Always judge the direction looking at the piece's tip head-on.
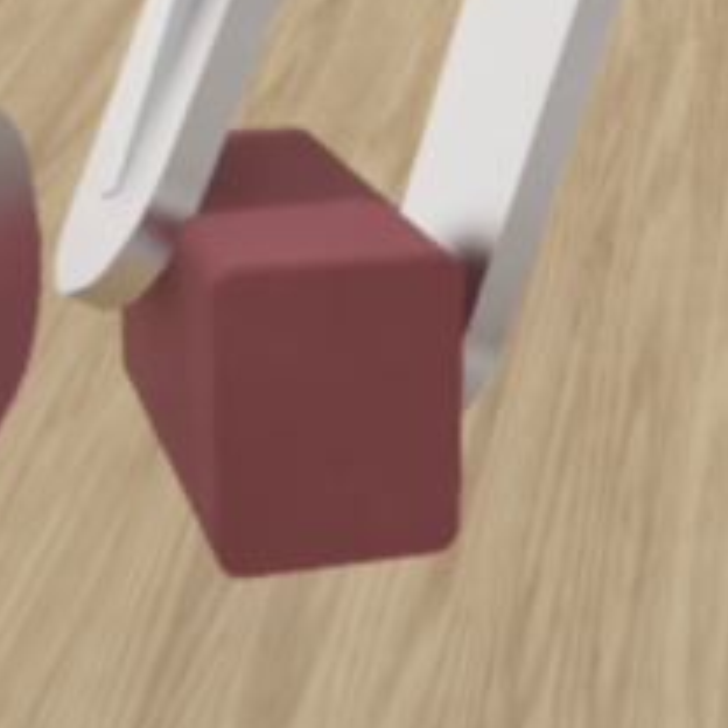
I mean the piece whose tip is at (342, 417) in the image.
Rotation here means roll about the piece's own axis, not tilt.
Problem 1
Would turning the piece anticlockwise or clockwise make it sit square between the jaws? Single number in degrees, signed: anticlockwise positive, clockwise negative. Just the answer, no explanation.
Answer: -30.0
